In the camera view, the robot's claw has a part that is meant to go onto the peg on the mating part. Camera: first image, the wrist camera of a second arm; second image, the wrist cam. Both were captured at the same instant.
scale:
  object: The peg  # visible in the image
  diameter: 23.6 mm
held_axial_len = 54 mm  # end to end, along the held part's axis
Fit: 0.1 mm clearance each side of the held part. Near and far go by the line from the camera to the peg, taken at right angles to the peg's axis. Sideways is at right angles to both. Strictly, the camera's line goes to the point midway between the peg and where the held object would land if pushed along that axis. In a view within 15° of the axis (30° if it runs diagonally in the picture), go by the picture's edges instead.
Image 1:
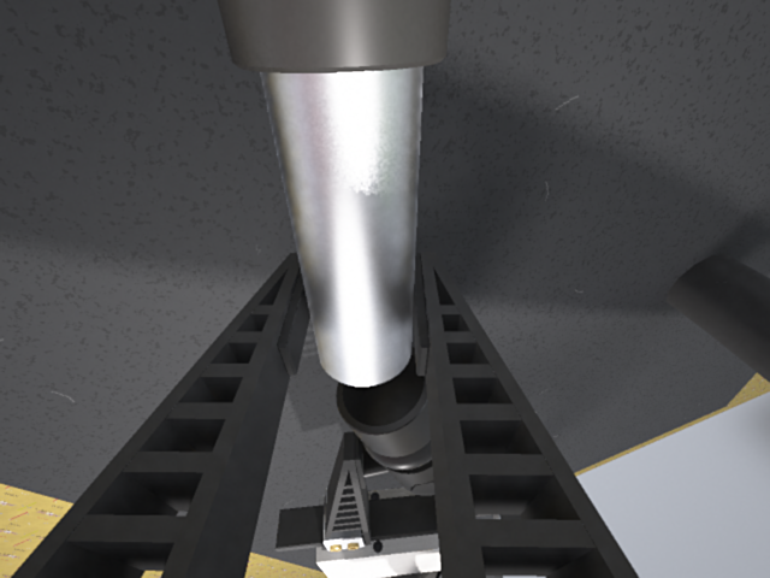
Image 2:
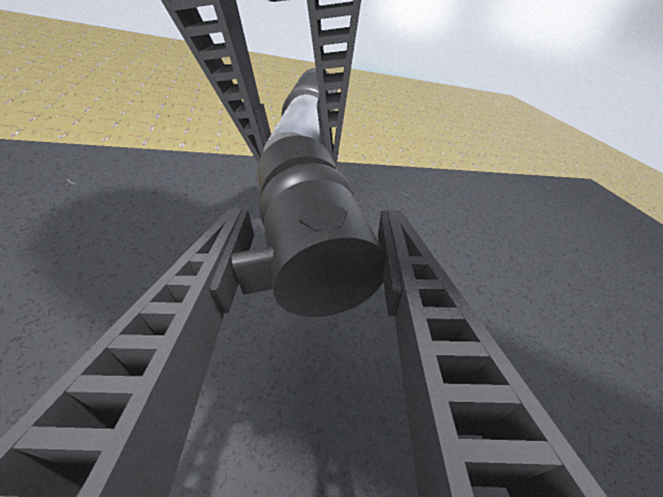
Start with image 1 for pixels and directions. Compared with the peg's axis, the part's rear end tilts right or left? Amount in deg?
right, 17 deg
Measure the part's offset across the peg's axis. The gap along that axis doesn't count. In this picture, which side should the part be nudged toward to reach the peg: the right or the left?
It should be nudged toward the left.
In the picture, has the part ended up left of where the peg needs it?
No
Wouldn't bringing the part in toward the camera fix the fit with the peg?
No
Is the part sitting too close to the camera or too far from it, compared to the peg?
Too close
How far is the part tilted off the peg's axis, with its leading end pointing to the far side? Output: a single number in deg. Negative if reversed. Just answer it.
-5
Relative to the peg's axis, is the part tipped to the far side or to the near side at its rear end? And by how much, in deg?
far side, 5 deg
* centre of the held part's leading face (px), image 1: (382, 383)
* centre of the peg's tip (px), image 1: (365, 347)
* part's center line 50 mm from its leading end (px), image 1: (423, 449)
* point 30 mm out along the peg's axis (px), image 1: (370, 413)
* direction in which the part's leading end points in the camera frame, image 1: [-0.30, -0.68, -0.67]
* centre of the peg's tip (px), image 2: (291, 161)
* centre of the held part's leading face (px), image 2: (296, 172)
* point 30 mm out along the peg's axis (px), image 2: (277, 198)
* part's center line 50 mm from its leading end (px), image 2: (328, 270)
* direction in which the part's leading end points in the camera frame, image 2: [-0.25, -0.68, 0.69]
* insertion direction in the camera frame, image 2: [0.05, -0.64, 0.77]
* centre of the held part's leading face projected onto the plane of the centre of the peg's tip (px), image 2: (300, 157)
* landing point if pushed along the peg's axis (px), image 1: (381, 350)
